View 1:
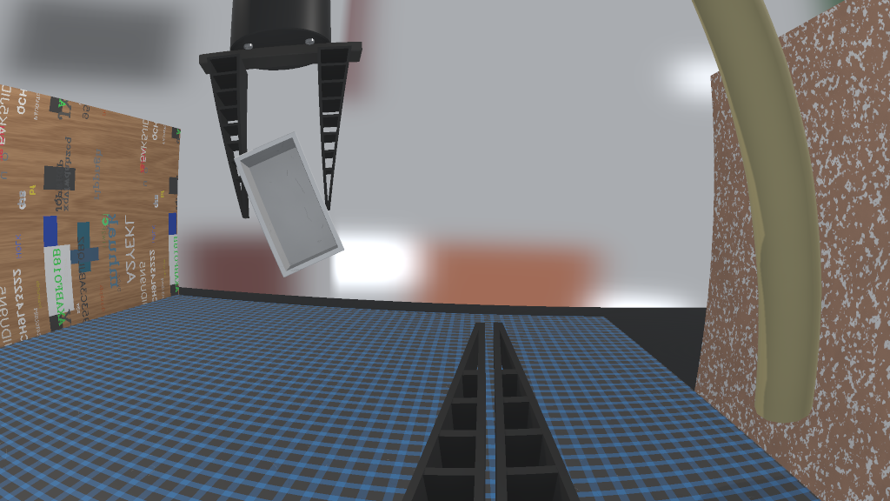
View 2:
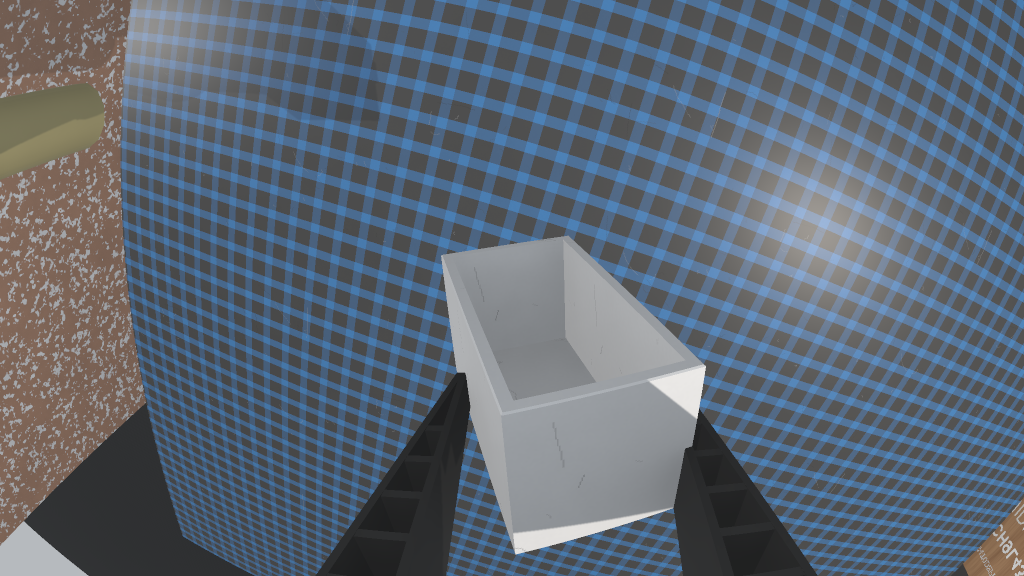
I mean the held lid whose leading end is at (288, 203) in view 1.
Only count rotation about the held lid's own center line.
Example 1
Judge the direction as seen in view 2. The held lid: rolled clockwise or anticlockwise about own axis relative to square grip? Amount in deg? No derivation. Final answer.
anticlockwise, 18.5 degrees
